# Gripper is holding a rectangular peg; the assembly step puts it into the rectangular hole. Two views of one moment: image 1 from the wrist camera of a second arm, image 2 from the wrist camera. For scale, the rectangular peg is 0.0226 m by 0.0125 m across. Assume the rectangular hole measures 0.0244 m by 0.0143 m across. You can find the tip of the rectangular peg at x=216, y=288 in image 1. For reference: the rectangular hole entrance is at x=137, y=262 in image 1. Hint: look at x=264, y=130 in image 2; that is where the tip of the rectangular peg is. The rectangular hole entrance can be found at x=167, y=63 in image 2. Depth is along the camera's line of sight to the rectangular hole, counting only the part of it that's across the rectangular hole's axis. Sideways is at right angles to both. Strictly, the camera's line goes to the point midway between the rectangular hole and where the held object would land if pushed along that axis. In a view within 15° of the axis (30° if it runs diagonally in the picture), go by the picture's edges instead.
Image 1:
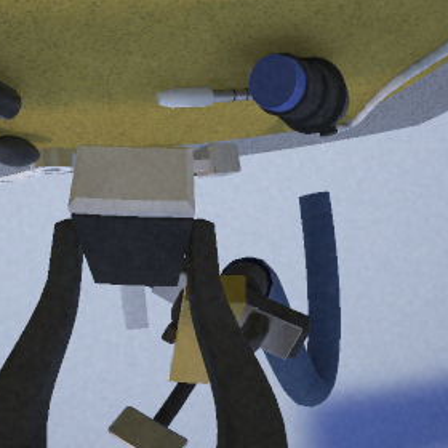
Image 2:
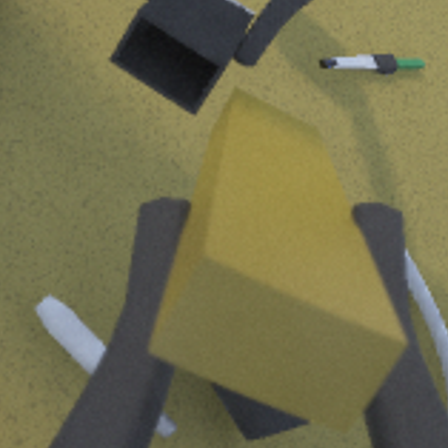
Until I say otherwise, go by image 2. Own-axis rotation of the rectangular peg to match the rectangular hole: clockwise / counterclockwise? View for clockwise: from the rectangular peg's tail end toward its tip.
clockwise
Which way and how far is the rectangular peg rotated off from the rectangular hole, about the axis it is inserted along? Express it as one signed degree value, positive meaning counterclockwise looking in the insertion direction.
+5°
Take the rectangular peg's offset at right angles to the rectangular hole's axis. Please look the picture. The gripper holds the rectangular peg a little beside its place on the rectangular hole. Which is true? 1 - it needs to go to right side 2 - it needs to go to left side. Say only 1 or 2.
2
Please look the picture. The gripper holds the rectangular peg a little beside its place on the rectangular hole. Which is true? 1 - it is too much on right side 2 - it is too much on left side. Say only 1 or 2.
1
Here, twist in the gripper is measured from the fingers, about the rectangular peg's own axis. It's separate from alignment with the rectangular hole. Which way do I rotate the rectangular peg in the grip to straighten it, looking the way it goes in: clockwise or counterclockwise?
counterclockwise
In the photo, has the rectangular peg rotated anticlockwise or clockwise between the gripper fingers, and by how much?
It has rotated 26° clockwise between the fingers.
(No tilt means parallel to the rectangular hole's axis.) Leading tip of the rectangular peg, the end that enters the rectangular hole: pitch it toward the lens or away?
Toward the lens
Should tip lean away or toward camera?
toward
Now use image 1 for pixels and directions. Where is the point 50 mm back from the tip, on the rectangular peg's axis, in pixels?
x=201, y=337
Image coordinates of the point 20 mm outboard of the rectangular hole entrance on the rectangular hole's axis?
x=138, y=278
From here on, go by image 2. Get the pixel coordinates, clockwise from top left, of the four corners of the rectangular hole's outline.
x=141, y=16, x=219, y=66, x=192, y=108, x=116, y=59
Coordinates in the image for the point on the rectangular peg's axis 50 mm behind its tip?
x=268, y=187
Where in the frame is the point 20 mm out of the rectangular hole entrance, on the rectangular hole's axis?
x=147, y=87
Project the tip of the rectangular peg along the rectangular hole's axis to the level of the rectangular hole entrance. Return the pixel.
x=271, y=107
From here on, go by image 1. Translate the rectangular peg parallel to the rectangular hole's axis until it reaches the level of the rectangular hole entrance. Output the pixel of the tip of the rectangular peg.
x=222, y=276
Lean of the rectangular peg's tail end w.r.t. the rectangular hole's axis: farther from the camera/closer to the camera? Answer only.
closer
